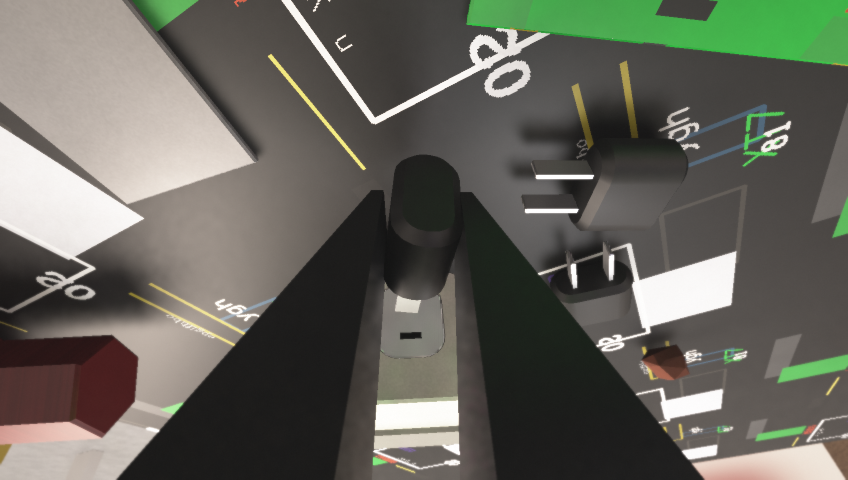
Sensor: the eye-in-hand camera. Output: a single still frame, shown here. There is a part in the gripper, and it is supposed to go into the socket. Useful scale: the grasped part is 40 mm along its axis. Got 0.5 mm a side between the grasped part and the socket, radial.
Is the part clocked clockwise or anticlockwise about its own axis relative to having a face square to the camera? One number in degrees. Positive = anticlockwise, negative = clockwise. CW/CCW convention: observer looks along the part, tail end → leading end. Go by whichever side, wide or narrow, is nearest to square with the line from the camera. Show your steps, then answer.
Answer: Across its leading end, its midline runs from [396, 290] to [417, 292]
Square to the camera, that would run from [396, 289] to [417, 294]
So it's rolled about 8° anticlockwise
Answer: 8
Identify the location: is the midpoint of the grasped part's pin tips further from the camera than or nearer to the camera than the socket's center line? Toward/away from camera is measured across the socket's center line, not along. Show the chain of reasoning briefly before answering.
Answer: Leading end at [407, 291], socket at [410, 318]
Gap along the axis ≈ 23.4 mm
Pushed straight in, it lands at [407, 331]
Its miss has a component of 12.5 px nearer to the camera
Scale that way ≈ 2.63 px/mm
Offset = 12.5 / 2.63 = 4.8 mm
Answer: Nearer
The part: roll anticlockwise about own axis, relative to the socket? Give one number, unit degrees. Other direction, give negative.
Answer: -4
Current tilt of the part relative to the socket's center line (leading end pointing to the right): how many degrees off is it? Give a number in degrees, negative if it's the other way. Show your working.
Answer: Leading end at [407, 291]
30 mm back along its center line: [422, 220]
If it were straight, that would be at [405, 219]
The difference has a component of 16.6 px to the right
At about 4.23 px/mm, that's 16.6 / 4.23 = 3.9 mm
Its tail end leans asin(3.9 / 30) = 7° that way, so its leading end points to the left
Answer: -7
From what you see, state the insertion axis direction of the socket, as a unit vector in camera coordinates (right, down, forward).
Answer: [-0.02, 0.66, 0.75]
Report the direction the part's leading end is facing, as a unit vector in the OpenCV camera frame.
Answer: [-0.15, 0.66, 0.74]
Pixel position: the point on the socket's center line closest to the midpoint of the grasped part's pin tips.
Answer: [409, 278]
